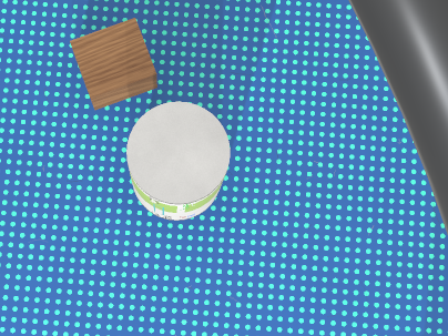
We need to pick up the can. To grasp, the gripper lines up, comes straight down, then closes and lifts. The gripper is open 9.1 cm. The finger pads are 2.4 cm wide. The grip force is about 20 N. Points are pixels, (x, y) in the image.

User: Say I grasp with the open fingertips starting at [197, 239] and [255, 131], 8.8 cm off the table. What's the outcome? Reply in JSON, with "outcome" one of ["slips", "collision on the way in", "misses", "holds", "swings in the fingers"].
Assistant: {"outcome": "slips"}
